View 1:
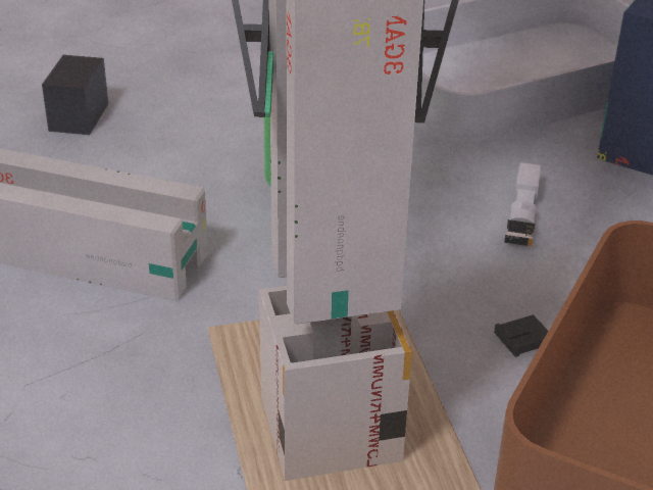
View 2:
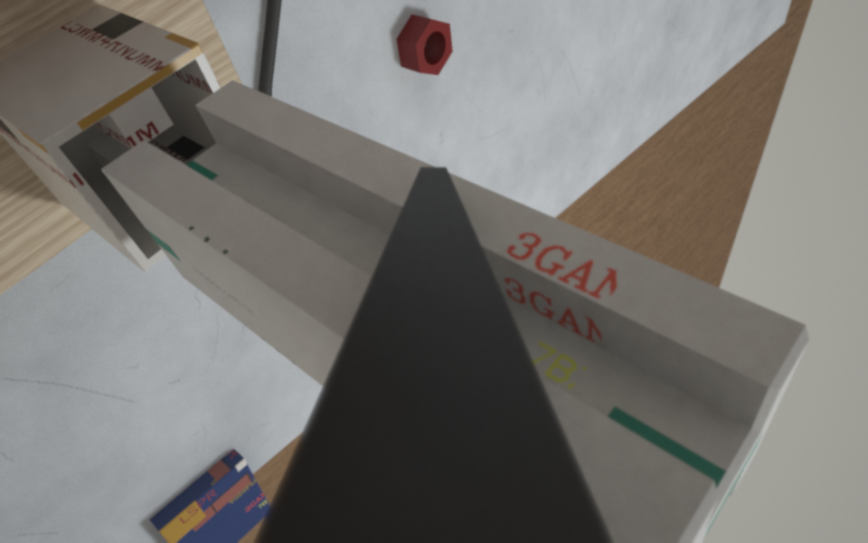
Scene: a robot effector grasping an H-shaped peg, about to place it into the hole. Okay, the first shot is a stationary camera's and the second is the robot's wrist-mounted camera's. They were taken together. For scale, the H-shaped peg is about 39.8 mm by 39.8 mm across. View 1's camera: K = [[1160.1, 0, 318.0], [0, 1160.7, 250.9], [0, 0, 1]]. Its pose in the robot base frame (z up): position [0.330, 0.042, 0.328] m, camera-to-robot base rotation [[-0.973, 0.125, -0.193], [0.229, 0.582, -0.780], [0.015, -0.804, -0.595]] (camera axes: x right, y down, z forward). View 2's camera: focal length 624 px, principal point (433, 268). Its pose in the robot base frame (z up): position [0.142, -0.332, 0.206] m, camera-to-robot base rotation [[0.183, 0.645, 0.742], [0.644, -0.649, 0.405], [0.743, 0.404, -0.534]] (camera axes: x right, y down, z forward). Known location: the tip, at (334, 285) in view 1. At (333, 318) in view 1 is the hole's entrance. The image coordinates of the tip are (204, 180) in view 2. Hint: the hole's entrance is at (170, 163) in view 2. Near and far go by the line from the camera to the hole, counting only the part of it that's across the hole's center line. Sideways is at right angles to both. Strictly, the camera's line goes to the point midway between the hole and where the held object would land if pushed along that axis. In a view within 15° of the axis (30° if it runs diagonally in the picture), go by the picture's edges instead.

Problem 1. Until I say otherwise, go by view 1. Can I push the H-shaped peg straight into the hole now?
Yes. It's lined up and straight, so guide it straight in.

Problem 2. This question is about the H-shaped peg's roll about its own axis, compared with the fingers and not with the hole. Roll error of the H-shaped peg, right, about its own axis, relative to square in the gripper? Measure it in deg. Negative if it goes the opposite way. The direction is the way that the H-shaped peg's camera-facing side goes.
16

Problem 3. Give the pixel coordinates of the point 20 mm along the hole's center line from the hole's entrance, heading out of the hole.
(334, 277)

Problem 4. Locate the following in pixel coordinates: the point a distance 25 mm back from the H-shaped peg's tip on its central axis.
(336, 231)

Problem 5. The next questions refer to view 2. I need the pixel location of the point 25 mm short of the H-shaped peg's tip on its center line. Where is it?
(258, 213)

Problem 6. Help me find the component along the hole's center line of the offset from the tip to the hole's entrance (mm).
17

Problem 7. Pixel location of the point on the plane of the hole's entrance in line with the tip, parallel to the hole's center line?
(172, 161)

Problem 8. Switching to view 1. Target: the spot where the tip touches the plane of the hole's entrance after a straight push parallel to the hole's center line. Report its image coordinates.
(333, 319)

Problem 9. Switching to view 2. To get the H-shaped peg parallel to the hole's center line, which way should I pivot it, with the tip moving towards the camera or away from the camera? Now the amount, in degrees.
0 degrees
